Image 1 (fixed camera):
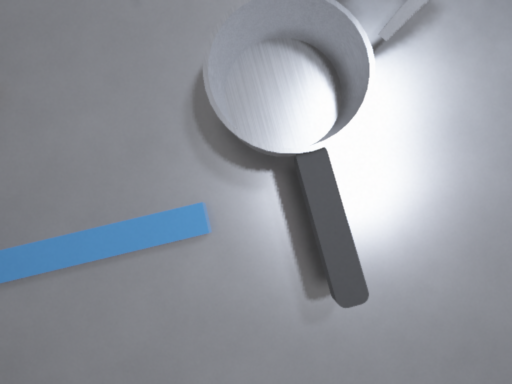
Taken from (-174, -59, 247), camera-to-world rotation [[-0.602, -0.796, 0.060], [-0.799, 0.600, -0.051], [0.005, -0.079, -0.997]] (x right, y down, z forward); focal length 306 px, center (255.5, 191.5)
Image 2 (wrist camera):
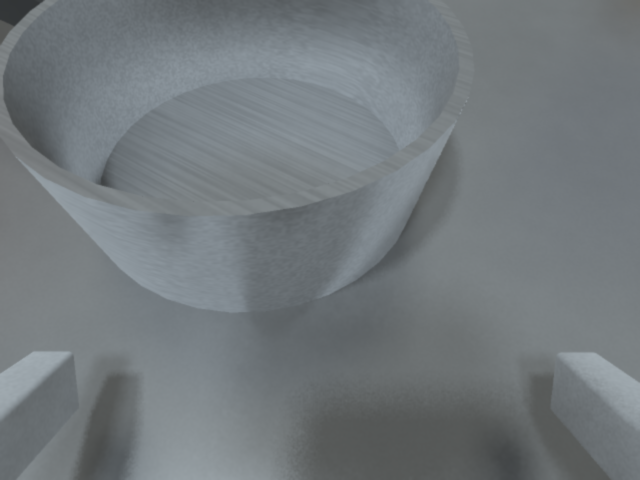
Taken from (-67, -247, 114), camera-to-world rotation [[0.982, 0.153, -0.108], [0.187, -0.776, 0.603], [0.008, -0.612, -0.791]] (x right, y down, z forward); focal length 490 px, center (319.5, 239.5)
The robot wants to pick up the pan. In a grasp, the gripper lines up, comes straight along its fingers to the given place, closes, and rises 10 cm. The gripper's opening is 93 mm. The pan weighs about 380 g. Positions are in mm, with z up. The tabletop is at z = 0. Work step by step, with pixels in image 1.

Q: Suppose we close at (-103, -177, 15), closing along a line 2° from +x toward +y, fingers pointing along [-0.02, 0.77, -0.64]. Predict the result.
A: Open fingertips: (283, 10) and (359, 98)
Their height above the table: 15 mm
Way in: clear.
The fingers overlap it by 27 mm from their tips.
They meet a corner or a slope.
That's too steep for friction to hold.
Answer: It slips out as the fingers close.
